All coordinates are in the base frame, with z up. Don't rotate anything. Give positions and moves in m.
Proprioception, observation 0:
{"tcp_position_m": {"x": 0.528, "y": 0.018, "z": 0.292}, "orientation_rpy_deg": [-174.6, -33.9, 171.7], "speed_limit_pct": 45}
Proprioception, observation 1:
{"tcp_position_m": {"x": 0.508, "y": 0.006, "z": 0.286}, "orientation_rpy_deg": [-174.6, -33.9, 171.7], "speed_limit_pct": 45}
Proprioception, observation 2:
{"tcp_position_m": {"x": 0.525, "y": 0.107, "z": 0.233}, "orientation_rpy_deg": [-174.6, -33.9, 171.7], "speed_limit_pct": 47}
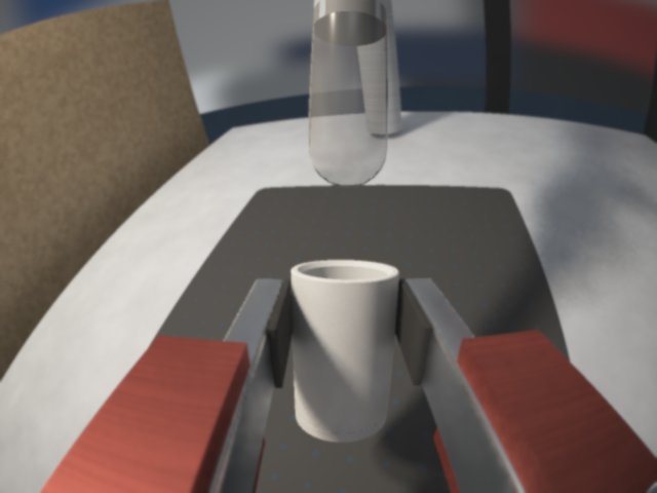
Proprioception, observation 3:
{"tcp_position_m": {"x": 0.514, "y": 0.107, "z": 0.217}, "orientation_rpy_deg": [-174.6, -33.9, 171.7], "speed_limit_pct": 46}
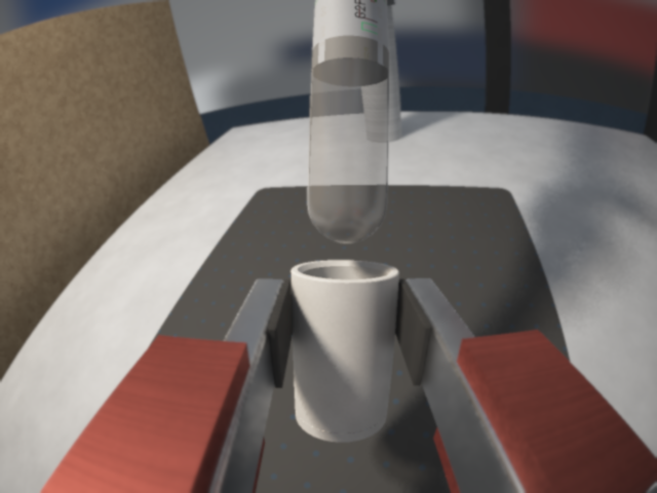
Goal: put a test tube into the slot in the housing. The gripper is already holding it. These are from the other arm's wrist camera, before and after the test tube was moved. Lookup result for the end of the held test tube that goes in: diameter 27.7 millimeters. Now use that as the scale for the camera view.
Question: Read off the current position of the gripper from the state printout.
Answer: {"x": 0.514, "y": 0.107, "z": 0.217}

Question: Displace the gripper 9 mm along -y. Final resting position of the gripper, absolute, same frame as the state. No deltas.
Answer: {"x": 0.514, "y": 0.098, "z": 0.217}
